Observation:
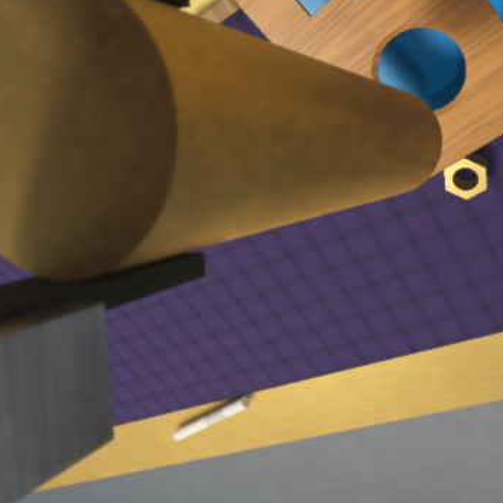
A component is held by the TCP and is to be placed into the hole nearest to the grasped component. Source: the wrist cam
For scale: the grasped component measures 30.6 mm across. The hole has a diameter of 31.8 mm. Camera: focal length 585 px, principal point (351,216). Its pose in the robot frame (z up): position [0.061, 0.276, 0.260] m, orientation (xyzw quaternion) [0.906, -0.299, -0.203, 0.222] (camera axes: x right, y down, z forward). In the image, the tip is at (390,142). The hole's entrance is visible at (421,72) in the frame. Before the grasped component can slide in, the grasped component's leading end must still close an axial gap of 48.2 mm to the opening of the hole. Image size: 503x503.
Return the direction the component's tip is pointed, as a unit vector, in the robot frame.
[-0.17, -0.40, -0.90]

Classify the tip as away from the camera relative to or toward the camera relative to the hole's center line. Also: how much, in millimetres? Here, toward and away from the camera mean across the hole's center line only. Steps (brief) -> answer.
Tip at (390,142), hole at (421,72)
Gap along the axis ≈ 48.2 mm
Pushed straight in, it lands at (408,79)
Its miss has a component of 8.9 px away from the camera
Scale that way ≈ 2.66 px/mm
Offset = 8.9 / 2.66 = 3.3 mm
So: Away, 3.3 mm

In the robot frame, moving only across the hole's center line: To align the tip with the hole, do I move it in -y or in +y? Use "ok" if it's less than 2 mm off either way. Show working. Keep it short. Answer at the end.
Move right ≈ 3.7 mm, along [0.62, -0.78, -0.06]
Move away from the camera ≈ -3.4 mm, along [-0.78, -0.62, -0.05]
y: 3.7 × -0.78 + -3.4 × -0.62 = -0.8 mm
So: ok

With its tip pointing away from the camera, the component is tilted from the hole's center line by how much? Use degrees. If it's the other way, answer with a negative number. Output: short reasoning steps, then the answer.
Tip at (390,142)
50 mm back along its center line: (326,140)
If it were straight, that would be at (361,248)
The difference has a component of 78.1 px toward the camera
At about 3.69 px/mm, that's 78.1 / 3.69 = 21.2 mm
Its tail end leans asin(21.2 / 50) = 25° that way, so its tip points away from the camera
So: 25

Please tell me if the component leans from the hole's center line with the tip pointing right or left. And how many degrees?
Right, 15°

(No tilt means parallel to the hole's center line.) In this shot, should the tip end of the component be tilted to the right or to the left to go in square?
It should be tilted to the left.

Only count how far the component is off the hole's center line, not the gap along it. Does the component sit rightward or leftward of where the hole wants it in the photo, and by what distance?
Leftward, 3.7 mm

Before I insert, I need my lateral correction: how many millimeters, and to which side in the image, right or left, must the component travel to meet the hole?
3.7 mm, right

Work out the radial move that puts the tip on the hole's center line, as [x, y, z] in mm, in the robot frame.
[5.0, -0.8, -0.1]

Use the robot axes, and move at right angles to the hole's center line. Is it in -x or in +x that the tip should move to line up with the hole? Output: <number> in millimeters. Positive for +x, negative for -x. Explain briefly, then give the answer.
Move right ≈ 3.7 mm, along [0.62, -0.78, -0.06]
Move away from the camera ≈ -3.4 mm, along [-0.78, -0.62, -0.05]
x: 3.7 × 0.62 + -3.4 × -0.78 = 4.9 mm
So: 4.9
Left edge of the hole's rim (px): (377,62)
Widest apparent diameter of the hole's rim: 89 px
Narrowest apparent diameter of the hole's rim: 85 px
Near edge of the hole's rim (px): (432,29)
